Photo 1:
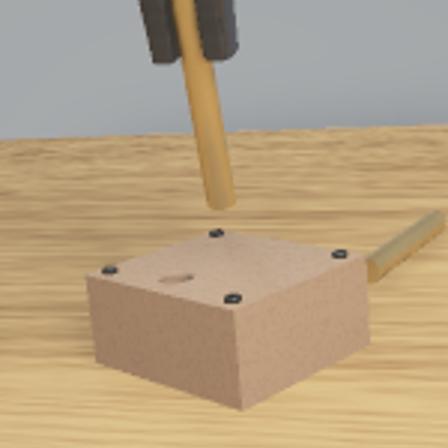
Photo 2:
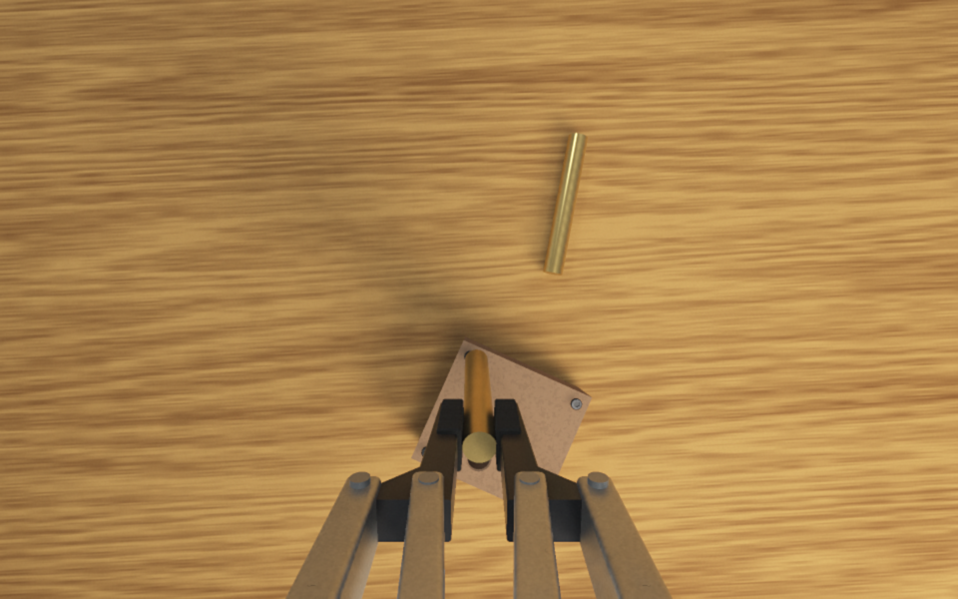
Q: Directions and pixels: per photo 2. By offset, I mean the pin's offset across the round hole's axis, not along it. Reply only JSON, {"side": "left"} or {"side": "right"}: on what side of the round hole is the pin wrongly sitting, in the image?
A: {"side": "left"}
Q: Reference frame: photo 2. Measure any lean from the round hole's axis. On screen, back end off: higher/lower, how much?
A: Lower, 15°
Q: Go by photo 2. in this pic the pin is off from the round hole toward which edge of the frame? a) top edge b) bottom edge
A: a
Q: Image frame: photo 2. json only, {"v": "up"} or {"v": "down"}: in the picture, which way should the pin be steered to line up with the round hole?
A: {"v": "down"}
